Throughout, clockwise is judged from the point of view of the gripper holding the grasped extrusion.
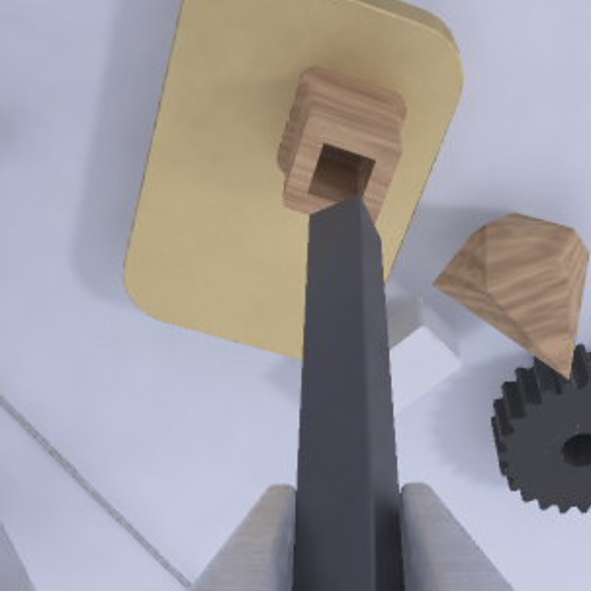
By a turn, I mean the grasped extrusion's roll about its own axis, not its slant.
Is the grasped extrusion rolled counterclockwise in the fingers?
Yes
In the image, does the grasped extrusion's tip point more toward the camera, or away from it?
Away
